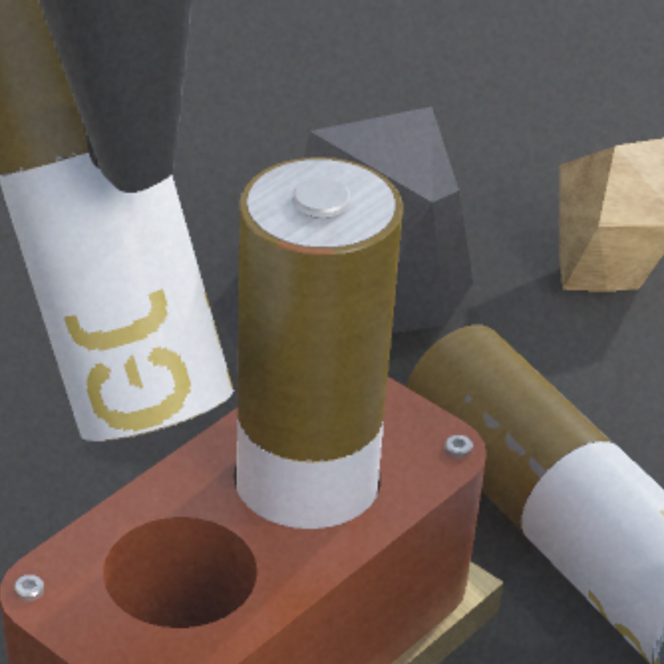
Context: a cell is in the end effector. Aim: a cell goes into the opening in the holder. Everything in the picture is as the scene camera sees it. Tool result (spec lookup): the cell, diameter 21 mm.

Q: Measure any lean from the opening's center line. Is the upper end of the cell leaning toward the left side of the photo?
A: Yes
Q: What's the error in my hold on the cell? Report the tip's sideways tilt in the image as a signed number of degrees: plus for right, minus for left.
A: 15°
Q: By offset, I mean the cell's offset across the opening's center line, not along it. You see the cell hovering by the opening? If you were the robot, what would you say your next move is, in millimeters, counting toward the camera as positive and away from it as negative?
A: +3.5 mm
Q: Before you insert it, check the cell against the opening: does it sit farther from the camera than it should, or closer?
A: Farther
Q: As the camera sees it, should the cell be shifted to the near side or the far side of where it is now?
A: the near side
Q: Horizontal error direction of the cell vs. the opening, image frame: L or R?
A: L
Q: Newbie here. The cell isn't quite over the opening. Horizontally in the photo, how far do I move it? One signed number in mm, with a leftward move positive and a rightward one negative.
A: -2.5 mm
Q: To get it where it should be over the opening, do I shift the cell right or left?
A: right
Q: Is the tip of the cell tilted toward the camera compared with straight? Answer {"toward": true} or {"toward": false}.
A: {"toward": true}
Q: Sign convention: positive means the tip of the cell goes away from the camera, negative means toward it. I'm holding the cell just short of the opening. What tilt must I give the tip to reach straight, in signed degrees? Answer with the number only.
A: 30
